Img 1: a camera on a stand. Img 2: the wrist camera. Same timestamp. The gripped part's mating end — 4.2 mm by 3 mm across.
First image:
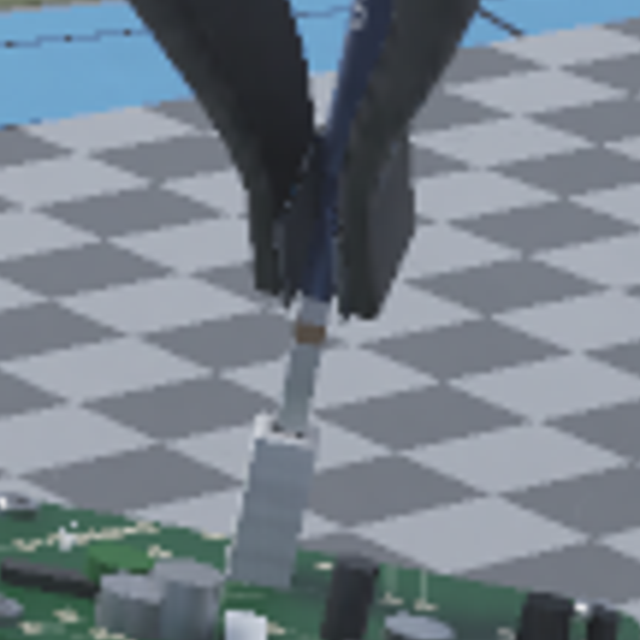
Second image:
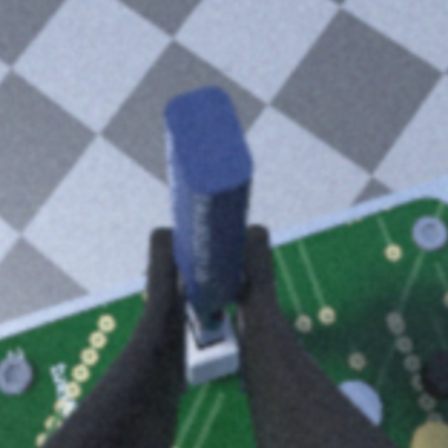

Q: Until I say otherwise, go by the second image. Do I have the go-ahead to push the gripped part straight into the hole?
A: Yes. It's lined up and straight, so guide it straight in.
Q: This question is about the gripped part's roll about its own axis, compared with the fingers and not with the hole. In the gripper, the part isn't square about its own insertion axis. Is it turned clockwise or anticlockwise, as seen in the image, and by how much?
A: anticlockwise, 17°
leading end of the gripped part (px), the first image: (289, 426)
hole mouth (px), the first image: (288, 428)
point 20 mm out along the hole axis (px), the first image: (329, 235)
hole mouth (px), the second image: (205, 327)
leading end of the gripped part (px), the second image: (205, 324)
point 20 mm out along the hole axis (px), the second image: (205, 290)
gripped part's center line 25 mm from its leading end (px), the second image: (206, 277)
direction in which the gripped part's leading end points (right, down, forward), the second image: [0.01, 0.48, 0.88]
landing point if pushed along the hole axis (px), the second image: (205, 325)
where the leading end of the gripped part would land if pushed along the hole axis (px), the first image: (289, 427)
